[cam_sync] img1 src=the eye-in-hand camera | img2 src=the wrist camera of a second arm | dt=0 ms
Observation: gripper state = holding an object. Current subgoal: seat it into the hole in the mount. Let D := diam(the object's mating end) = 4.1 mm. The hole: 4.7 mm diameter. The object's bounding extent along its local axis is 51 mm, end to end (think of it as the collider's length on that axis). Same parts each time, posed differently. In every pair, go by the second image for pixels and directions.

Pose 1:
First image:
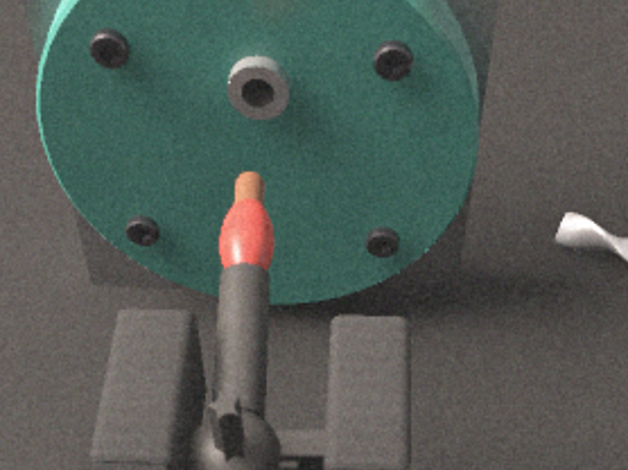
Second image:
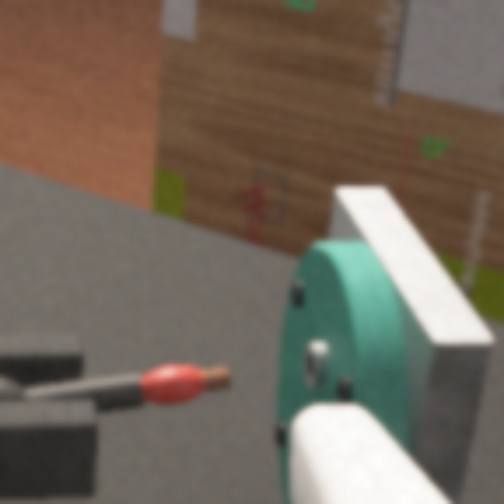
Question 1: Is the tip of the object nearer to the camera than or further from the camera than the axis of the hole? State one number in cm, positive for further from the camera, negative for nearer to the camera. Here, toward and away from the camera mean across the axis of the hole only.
0.1
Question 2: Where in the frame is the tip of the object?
[229, 378]
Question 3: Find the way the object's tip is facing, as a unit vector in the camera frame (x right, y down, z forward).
[0.99, -0.13, 0.11]

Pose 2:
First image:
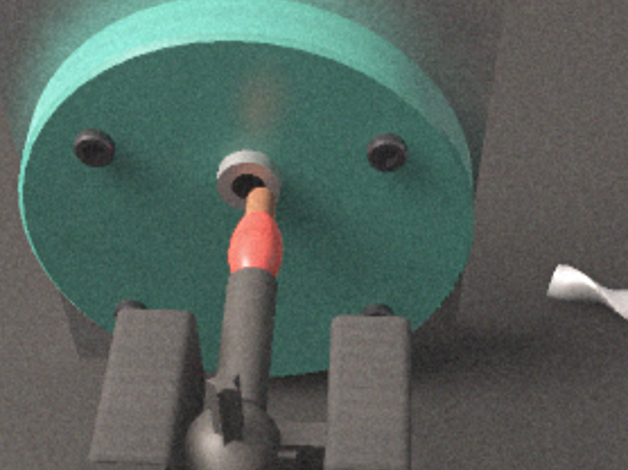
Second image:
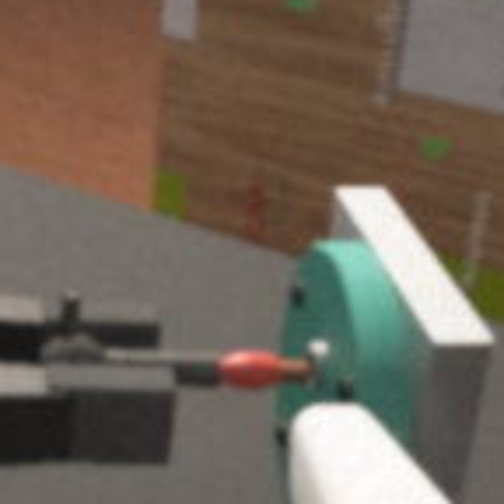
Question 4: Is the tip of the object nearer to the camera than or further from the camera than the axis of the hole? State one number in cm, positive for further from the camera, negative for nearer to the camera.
-0.1
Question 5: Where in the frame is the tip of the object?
[307, 373]
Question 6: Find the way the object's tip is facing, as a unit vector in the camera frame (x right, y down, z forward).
[0.99, 0.03, 0.11]

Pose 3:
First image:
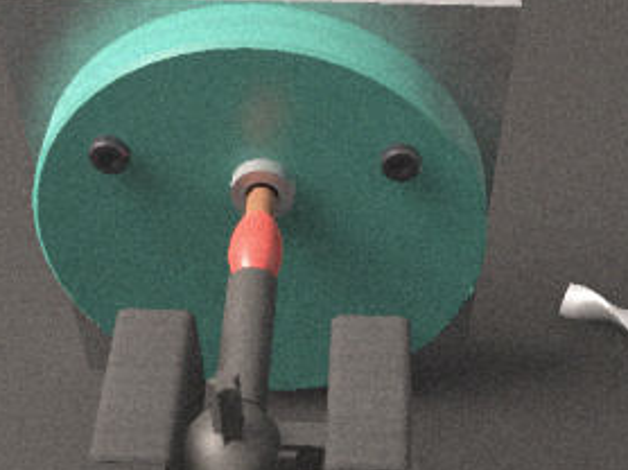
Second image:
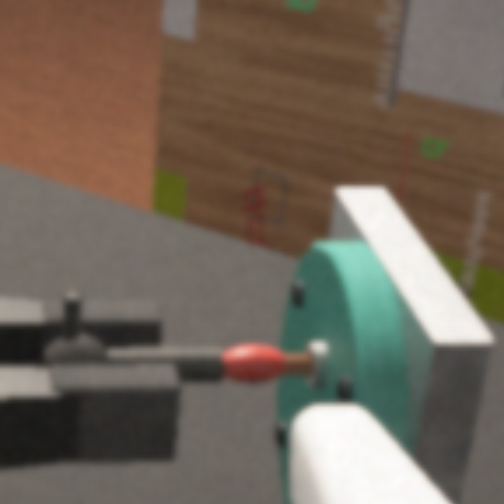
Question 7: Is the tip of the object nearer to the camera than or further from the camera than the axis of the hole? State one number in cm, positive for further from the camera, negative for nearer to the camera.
0.0
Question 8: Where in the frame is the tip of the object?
[309, 365]
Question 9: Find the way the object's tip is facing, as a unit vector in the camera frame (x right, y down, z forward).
[0.99, -0.01, 0.11]

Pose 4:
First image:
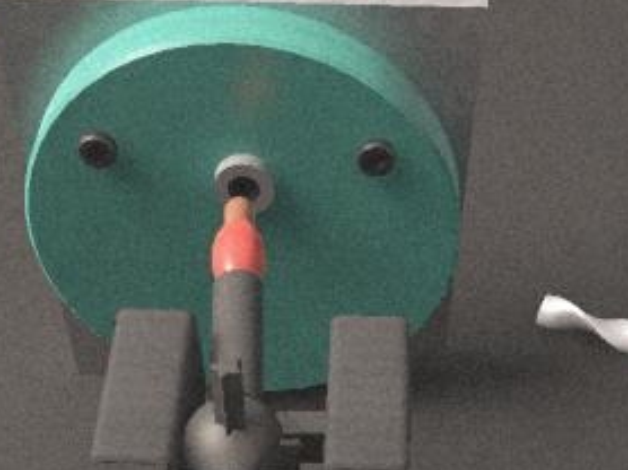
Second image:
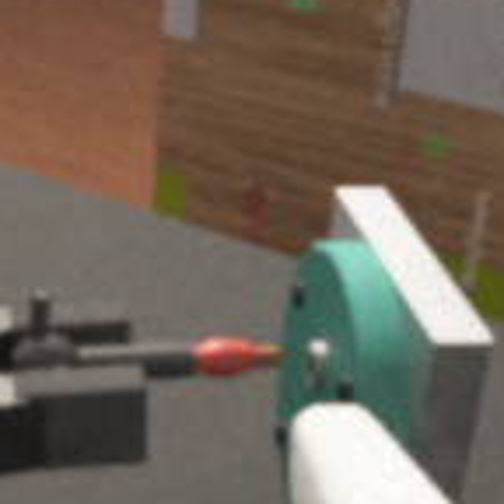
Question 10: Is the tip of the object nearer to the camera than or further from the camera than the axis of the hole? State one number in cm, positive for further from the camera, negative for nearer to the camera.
-0.1
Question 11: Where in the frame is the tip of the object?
[279, 357]
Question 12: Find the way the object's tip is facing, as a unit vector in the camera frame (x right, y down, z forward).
[0.98, -0.04, 0.18]

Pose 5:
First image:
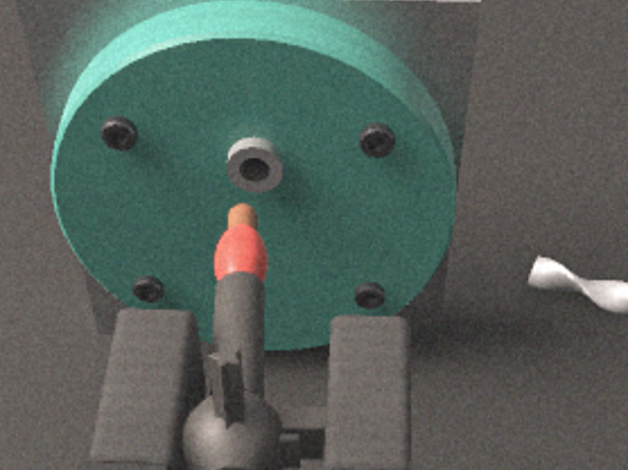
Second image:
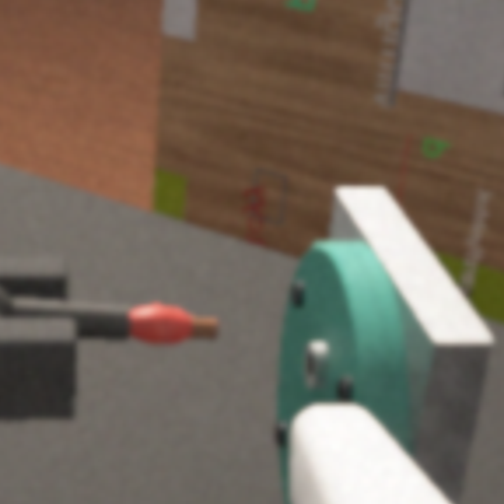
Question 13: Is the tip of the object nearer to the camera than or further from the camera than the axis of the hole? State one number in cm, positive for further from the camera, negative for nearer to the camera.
-0.4
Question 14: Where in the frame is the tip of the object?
[216, 329]
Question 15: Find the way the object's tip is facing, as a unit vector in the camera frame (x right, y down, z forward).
[0.97, 0.05, 0.22]

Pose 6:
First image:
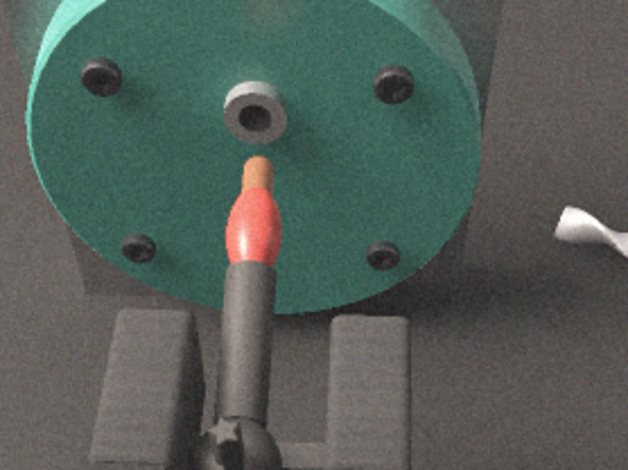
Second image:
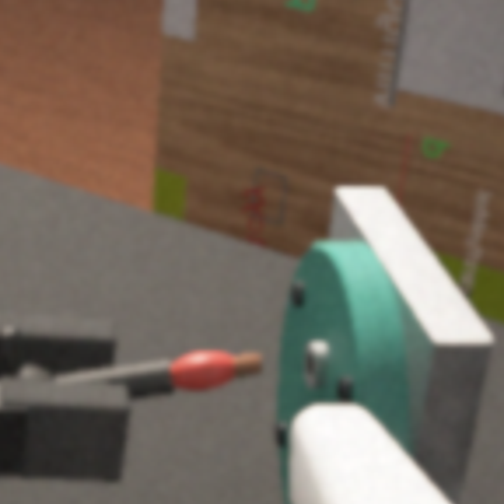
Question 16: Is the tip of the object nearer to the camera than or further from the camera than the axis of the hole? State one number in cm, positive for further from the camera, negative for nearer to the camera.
-0.2
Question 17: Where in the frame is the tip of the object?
[260, 364]
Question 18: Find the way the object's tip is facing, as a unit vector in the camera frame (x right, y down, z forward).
[0.99, -0.15, 0.03]
